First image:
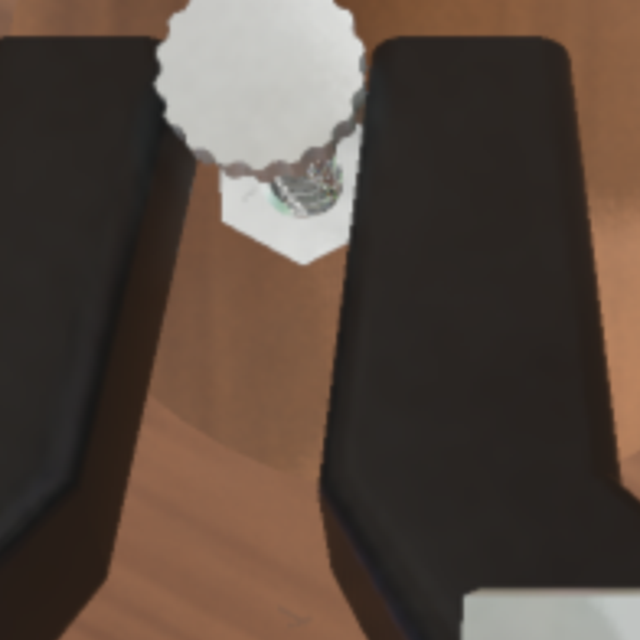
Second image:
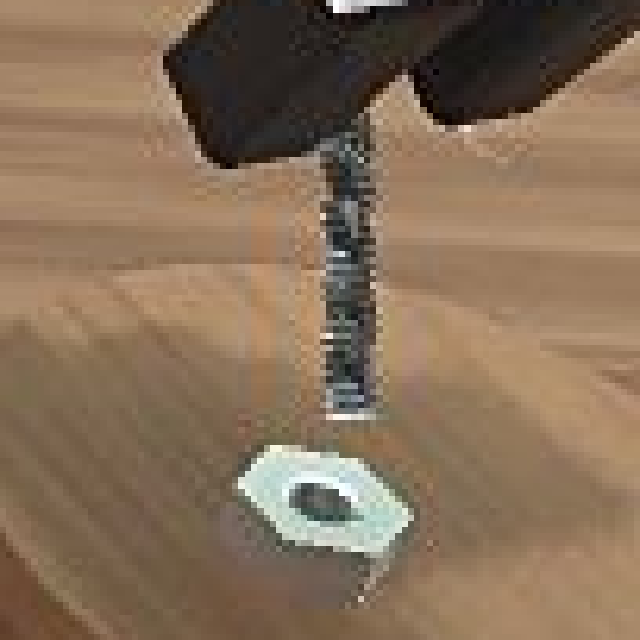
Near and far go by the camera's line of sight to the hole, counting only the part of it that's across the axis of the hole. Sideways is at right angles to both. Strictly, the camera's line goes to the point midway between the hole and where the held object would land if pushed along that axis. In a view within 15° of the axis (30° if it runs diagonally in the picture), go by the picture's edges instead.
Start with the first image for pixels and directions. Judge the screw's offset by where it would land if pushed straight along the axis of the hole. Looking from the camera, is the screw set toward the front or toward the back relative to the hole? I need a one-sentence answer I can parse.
It is set toward the front.

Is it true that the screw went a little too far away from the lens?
No

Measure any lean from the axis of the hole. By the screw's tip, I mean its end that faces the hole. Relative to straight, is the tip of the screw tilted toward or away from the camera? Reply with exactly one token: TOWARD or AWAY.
AWAY

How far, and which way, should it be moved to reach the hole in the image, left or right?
0.7 mm left
